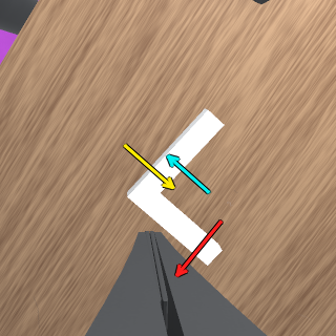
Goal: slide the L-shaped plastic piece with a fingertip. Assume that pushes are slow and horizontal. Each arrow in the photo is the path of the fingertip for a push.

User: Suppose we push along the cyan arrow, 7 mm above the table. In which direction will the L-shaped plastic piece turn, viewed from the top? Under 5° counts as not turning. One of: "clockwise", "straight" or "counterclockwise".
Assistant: counterclockwise
